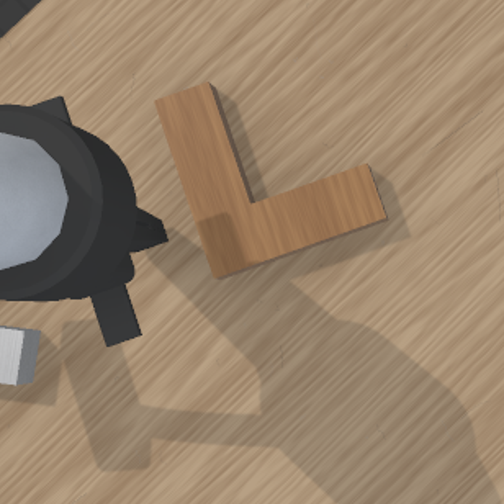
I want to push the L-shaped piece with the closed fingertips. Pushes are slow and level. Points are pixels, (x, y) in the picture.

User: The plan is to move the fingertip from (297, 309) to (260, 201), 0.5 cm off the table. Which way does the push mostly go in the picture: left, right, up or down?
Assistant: up

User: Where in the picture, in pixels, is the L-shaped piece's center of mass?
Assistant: (256, 193)

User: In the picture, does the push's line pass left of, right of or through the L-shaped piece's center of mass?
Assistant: Through it

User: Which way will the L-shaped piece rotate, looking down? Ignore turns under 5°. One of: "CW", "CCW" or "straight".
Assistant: straight
